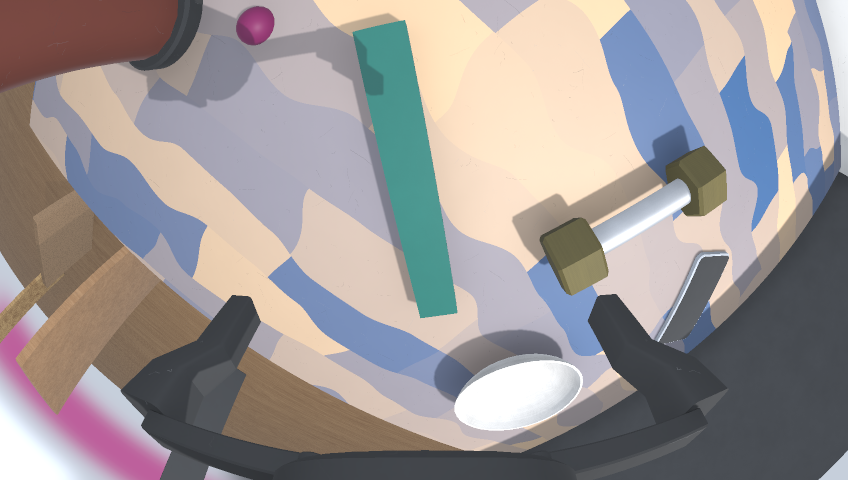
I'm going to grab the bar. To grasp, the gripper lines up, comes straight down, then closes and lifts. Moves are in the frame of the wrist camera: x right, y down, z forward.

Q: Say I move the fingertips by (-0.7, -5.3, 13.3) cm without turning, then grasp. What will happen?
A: It's held firmly, and lifts cleanly.

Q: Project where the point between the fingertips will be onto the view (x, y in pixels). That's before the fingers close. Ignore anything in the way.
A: (414, 197)

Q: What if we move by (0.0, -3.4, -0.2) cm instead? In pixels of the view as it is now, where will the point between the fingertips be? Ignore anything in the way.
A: (424, 199)

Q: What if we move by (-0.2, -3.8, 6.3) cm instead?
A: (419, 208)
